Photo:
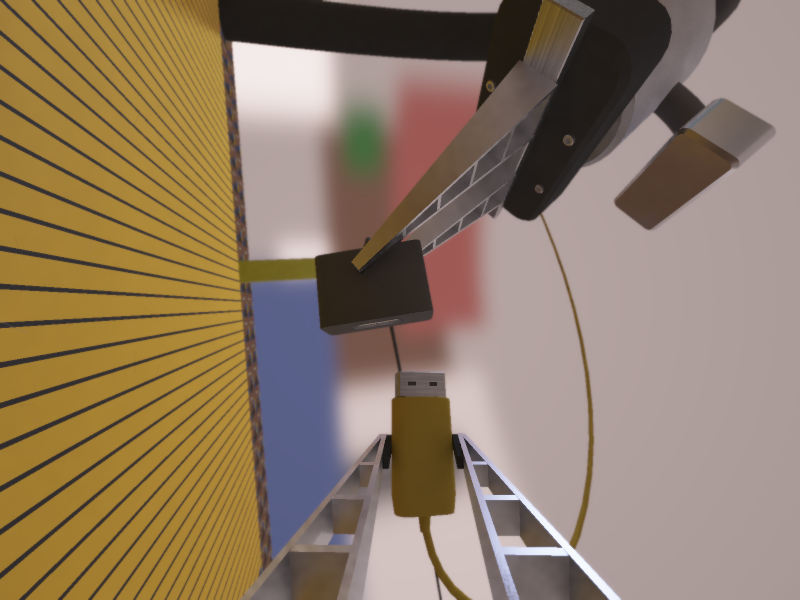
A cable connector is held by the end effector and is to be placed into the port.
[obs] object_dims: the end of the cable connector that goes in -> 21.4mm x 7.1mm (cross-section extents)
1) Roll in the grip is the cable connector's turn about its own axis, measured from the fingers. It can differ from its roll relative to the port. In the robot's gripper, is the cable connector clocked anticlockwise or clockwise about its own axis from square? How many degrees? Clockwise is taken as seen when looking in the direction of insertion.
Clockwise, 17.4°
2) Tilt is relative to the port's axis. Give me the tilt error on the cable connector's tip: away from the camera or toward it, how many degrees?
Away from the camera, 6.4°
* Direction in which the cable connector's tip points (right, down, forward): [-0.01, -0.92, 0.39]
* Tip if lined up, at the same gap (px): (385, 377)
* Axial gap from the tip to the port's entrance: 22.6 mm
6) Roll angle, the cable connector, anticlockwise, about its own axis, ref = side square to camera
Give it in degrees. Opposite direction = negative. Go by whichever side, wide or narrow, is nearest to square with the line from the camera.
-17.4
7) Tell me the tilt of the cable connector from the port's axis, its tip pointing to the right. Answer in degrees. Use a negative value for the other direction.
8.0
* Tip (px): (419, 373)
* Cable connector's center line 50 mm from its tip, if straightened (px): (440, 500)
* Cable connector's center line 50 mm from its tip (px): (424, 506)
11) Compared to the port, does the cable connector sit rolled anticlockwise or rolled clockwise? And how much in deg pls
Clockwise, 17.4°
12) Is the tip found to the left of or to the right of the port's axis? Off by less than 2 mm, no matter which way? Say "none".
Right
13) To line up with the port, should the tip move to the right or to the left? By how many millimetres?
Left, 14.9 mm
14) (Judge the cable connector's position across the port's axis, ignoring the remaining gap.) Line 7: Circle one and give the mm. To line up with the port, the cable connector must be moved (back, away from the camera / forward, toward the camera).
Forward, toward the camera, 9.7 mm
